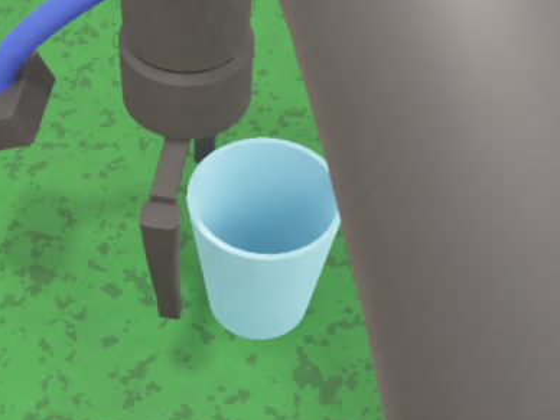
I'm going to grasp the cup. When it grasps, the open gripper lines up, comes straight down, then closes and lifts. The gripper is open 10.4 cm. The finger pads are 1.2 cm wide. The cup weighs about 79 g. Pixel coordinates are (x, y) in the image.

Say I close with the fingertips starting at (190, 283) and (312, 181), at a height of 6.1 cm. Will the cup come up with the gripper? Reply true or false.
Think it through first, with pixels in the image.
Way in: clear.
The fingers overlap it by 3.7 cm from their tips.
Width at the pads: 7.9 cm
Once gripped, the pads press on it about 5° from head-on.
Weight: about 79 g
Center of mass: (261, 252), 0.7 cm horizontally from the middle of where it's gripped
The pads can hold that.
Answer: true
